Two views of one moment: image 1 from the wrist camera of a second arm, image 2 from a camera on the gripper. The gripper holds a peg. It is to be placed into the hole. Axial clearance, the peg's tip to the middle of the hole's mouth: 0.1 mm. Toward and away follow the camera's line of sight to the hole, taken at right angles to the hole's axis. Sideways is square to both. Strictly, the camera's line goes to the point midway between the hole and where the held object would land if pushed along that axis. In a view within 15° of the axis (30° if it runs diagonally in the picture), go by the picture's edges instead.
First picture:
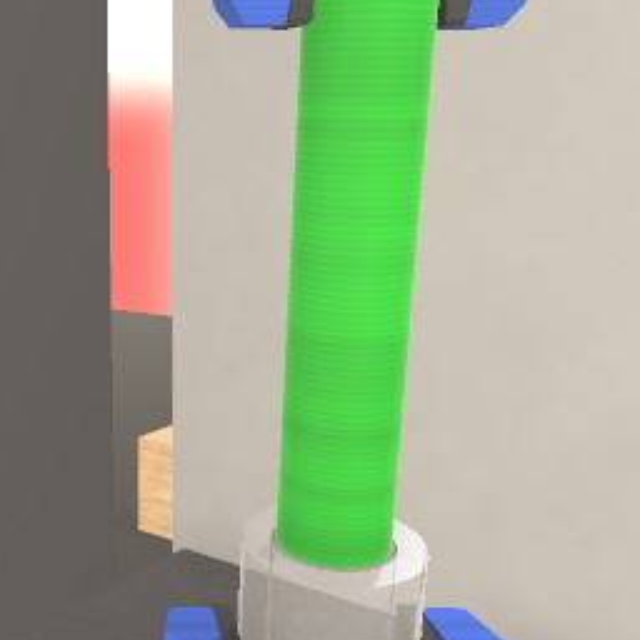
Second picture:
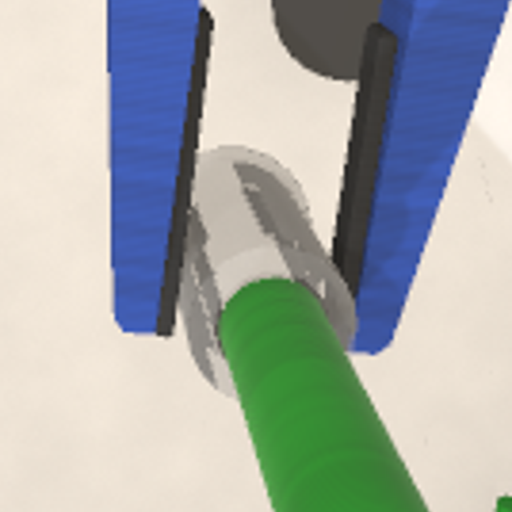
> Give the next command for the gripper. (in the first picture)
It's lined up and straight, so guide it straight in.
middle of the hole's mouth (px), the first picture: (332, 541)
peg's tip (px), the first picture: (332, 539)
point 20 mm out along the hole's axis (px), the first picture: (346, 336)
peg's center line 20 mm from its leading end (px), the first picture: (346, 334)
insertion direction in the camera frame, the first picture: [0.00, 0.97, 0.26]
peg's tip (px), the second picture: (272, 328)
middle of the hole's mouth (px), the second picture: (272, 327)
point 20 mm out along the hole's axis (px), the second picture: (306, 410)
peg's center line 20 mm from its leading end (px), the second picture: (306, 410)
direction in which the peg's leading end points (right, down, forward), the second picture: [-0.03, -0.23, 0.97]
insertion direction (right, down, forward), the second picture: [-0.03, -0.23, 0.97]
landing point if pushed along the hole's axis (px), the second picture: (272, 327)
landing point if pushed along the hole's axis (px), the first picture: (332, 541)
